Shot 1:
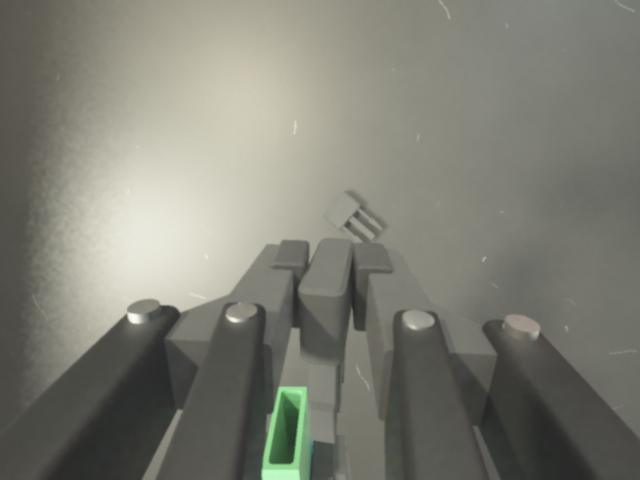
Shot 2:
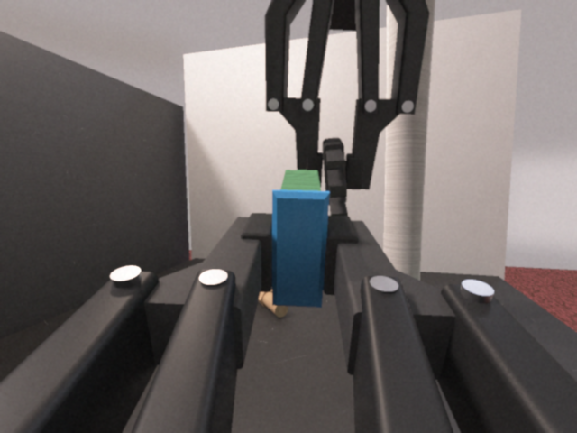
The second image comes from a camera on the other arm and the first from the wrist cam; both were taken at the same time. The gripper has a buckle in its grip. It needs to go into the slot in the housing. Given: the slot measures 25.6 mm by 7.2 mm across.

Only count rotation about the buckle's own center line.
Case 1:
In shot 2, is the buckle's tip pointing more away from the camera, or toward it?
toward
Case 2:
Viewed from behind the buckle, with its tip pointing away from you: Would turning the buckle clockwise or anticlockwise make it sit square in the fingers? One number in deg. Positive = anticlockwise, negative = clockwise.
+7
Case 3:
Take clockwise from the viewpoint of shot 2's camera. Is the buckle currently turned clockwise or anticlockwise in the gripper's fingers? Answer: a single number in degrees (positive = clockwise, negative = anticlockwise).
-7
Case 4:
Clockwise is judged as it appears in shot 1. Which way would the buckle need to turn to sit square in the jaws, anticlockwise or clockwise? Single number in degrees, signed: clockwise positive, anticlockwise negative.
-7
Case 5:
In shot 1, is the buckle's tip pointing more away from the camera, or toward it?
away
